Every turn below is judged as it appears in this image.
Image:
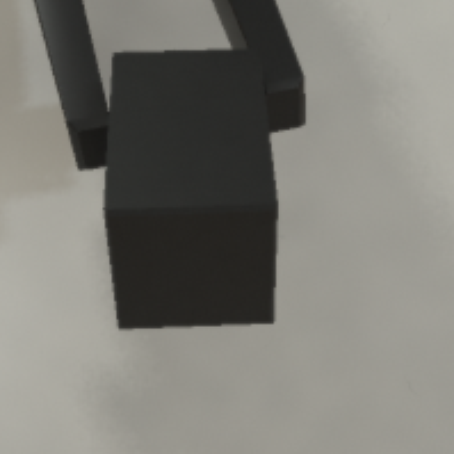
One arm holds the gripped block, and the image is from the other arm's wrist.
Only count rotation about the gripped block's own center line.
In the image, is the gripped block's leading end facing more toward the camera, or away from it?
Toward

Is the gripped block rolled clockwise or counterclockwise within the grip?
Clockwise
